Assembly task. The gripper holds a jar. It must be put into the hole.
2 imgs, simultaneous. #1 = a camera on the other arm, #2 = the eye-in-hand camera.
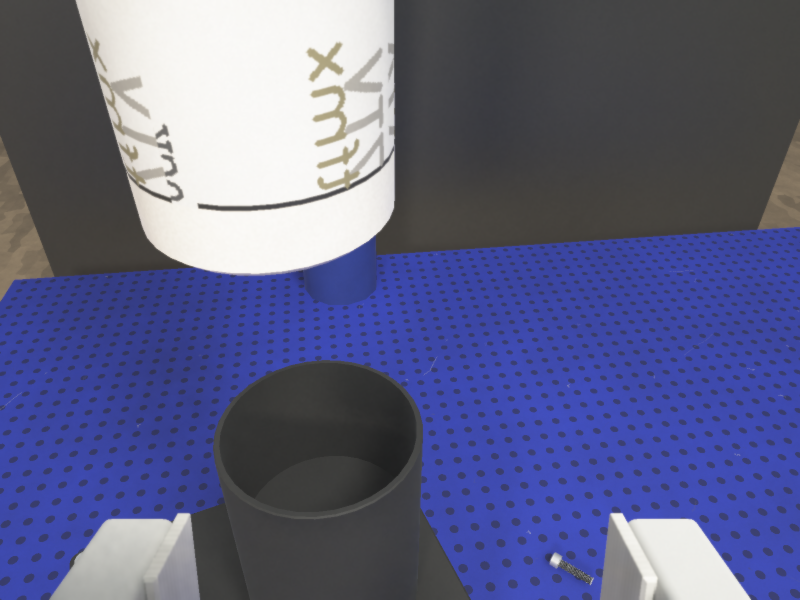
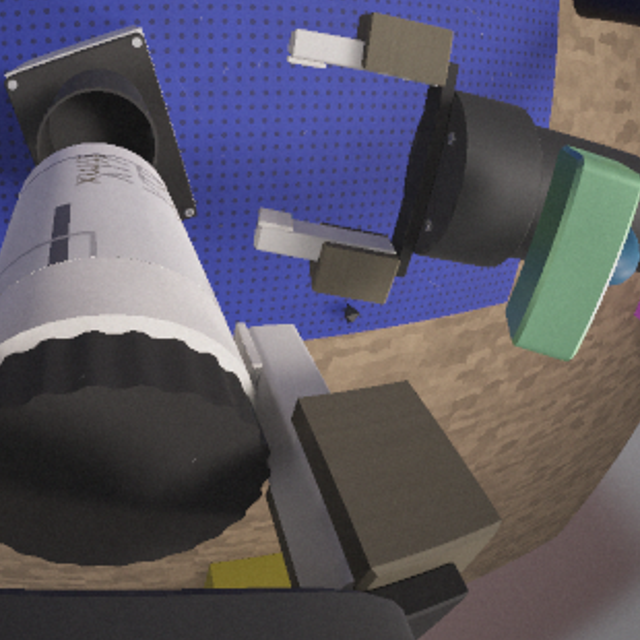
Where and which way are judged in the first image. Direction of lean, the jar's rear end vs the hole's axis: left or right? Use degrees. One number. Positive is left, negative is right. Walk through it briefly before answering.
Leading end at x=272, y=208
30 mm back along its center line: x=253, y=72
If it were straight, that would be at x=254, y=70
The difference has a component of 1.5 px left
At about 5.27 px/mm, that's 1.5 / 5.27 = 0.3 mm
Its rear end leans asin(0.3 / 30) = 1° that way, so its leading end points right
=> 1
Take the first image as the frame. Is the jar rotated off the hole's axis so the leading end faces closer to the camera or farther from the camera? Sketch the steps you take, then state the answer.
If it were straight, the jar would be seen about 62° from end-on
It's seen about 60° from end-on
Its rear end leans 62 - 60 = 2° closer to the camera, so its leading end points farther from the camera
=> farther
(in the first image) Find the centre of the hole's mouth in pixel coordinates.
x=319, y=428
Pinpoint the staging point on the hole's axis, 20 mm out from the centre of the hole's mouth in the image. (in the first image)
x=314, y=377
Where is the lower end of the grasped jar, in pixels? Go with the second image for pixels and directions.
x=93, y=216
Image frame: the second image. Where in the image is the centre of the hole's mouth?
x=97, y=148
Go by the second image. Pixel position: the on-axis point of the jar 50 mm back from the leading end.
x=97, y=291
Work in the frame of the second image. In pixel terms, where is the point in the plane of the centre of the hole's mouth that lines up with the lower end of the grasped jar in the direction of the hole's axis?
x=96, y=159
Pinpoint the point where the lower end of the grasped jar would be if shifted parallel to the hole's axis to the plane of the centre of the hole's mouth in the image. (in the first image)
x=300, y=428
